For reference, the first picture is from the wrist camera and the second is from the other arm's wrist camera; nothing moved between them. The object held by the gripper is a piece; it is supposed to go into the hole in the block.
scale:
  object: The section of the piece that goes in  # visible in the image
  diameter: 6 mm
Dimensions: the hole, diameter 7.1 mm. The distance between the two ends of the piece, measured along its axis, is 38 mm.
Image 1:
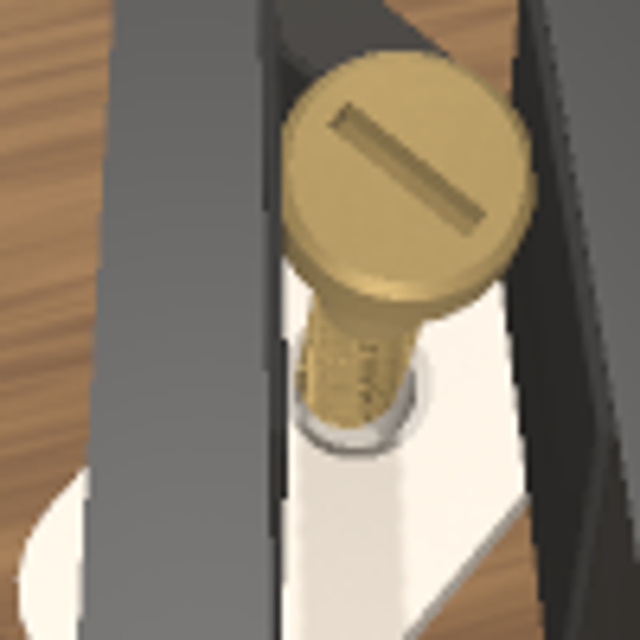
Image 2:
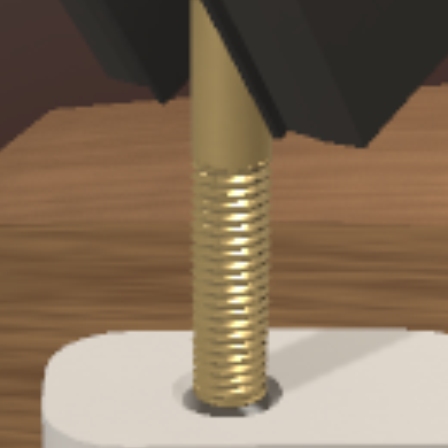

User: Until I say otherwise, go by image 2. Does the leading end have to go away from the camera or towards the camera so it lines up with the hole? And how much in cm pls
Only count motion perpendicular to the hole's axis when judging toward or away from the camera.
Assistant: Away, 0.05 cm
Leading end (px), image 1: (347, 379)
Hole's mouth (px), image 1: (356, 383)
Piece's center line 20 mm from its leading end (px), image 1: (375, 282)
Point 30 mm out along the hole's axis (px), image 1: (396, 227)
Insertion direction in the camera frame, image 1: [0.00, 0.29, 0.96]
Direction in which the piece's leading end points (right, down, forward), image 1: [-0.01, 0.29, 0.96]
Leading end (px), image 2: (229, 391)
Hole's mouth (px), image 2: (226, 390)
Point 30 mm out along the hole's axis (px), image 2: (232, 19)
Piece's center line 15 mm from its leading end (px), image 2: (231, 214)
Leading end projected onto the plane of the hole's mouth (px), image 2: (229, 393)
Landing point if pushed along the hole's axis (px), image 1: (347, 380)
